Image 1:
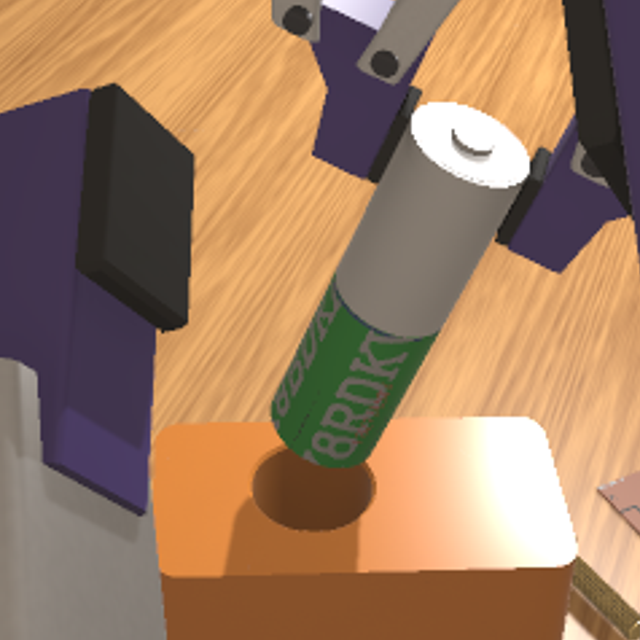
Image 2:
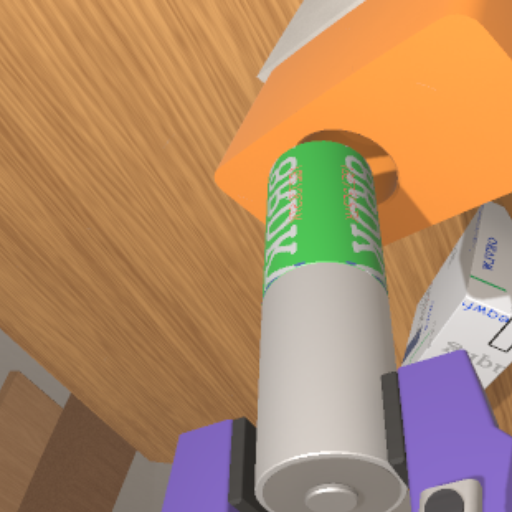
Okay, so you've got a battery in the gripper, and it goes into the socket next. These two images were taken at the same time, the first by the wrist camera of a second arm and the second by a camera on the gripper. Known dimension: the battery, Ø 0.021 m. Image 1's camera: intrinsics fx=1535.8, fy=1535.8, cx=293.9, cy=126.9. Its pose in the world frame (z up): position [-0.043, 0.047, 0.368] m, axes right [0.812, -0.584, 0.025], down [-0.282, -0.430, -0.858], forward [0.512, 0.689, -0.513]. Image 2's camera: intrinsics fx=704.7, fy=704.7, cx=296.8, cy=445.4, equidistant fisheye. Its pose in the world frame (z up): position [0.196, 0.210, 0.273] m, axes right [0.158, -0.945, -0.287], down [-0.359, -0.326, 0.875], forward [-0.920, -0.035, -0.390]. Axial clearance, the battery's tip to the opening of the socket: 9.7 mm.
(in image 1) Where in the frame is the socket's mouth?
x=312, y=484

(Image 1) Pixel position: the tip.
x=322, y=424

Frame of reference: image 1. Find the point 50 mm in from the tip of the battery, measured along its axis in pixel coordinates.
x=424, y=231

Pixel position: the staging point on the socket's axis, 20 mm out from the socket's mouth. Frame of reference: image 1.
x=315, y=402

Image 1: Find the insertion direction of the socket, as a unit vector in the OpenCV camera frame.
[-0.03, 0.86, 0.51]

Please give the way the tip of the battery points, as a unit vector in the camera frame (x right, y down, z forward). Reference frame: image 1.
[-0.33, 0.76, 0.56]

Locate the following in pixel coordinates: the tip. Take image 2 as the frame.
x=320, y=183

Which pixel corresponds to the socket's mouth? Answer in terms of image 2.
x=344, y=172

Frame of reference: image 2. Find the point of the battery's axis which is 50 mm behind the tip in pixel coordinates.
x=328, y=378

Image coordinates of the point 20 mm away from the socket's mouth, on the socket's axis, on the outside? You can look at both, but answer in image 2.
x=319, y=239

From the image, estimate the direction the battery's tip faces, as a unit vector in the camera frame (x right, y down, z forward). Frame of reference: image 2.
[0.00, -0.84, 0.54]

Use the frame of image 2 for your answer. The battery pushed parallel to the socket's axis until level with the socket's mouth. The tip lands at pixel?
x=333, y=152

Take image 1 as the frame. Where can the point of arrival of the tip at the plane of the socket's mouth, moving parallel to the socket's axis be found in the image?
x=321, y=463

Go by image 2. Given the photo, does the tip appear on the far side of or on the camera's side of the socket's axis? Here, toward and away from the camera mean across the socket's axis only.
Camera's side

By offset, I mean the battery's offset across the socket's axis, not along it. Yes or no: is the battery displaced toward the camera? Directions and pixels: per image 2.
Yes

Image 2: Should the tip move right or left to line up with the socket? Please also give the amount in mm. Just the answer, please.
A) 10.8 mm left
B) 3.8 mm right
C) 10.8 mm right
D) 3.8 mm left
B

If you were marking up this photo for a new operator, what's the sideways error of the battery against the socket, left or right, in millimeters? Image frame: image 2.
Left, 3.8 mm

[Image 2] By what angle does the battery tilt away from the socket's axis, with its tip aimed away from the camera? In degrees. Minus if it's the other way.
12.4

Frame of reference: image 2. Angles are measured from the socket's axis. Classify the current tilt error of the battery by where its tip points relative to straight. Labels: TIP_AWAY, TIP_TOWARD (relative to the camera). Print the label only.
TIP_AWAY

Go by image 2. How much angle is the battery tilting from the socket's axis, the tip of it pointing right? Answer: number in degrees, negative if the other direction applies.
-14.1

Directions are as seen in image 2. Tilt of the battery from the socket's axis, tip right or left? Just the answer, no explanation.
Left
